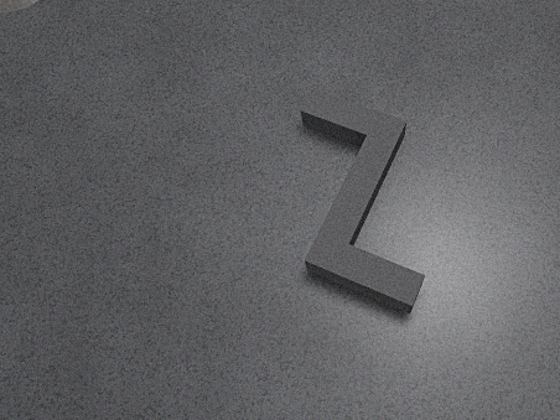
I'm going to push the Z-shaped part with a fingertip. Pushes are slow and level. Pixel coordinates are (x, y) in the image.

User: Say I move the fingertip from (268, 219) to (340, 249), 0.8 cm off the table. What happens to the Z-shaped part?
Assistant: It slides, and turns counterclockwise by about 20° (seen from above).
